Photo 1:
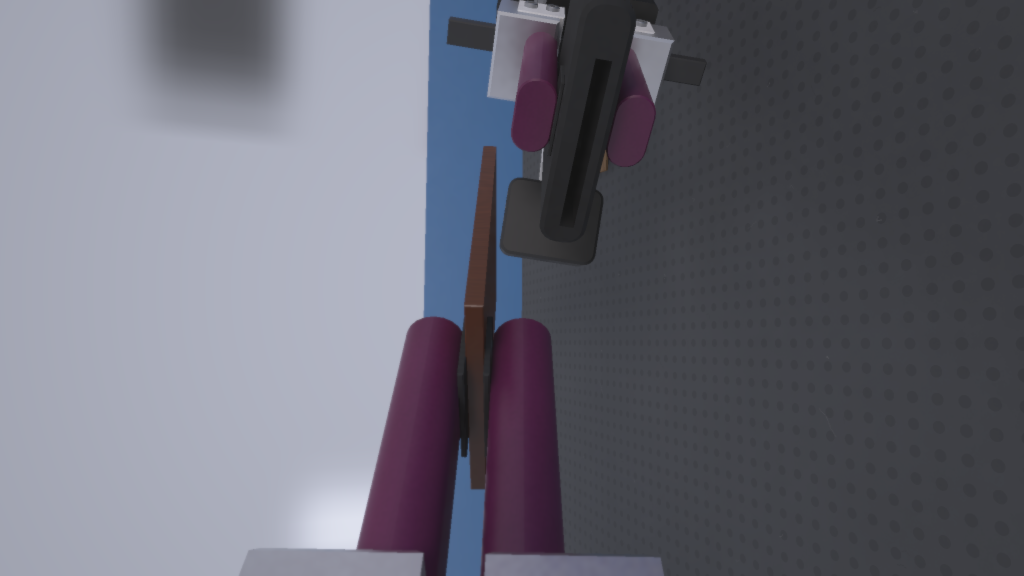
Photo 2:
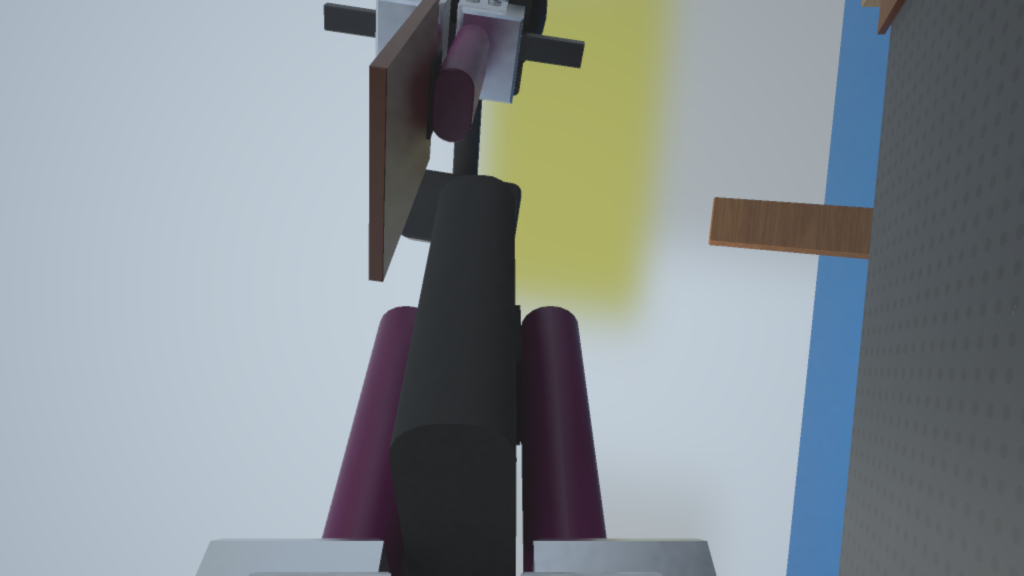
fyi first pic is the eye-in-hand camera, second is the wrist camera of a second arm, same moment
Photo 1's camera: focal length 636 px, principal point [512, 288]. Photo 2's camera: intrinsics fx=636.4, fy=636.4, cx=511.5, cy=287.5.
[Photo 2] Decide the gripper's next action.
Tilt the held part's back end 2.9° to the left, pivoting on its leading end. Twist it 7.5° clockwise, as seen from its back end. Move the held part 27.7 mm to the right and 17.1 mm further from the camera. Then push it straight in.

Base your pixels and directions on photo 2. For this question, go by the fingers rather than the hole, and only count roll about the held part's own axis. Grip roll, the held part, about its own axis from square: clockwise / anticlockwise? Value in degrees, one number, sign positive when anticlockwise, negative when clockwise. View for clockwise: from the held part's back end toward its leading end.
0.0

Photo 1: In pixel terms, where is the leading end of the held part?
[490, 227]

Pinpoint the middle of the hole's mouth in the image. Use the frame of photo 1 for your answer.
[583, 150]

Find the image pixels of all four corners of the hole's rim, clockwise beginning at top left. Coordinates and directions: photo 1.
[595, 58], [612, 61], [573, 228], [559, 225]

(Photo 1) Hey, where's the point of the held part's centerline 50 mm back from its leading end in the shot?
[481, 336]

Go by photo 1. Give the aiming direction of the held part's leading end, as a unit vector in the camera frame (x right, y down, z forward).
[0.01, -0.57, 0.82]

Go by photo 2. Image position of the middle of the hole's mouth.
[485, 306]

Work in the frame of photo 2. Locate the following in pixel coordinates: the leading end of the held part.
[376, 185]

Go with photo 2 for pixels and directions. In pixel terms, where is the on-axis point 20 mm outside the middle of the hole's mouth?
[488, 256]

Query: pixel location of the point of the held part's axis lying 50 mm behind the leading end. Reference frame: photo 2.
[416, 106]

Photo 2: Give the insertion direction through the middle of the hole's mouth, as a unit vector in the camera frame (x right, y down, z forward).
[0.00, 0.58, -0.81]

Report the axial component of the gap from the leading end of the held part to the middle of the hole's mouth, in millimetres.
12.0 mm

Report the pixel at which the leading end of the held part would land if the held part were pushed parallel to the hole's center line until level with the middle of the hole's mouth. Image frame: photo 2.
[366, 213]

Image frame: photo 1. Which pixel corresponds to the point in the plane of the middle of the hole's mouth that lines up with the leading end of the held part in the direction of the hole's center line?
[493, 208]

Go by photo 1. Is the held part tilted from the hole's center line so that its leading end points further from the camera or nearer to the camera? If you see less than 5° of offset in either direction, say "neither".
neither
